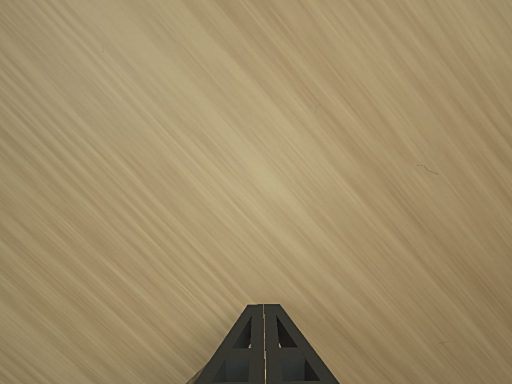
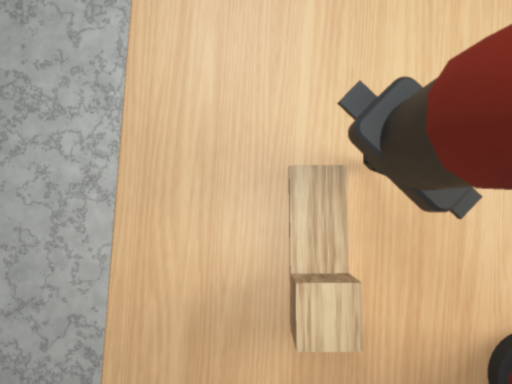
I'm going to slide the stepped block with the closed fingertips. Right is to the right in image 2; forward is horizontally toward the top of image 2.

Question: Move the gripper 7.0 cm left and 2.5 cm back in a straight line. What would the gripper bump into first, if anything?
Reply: The stepped block
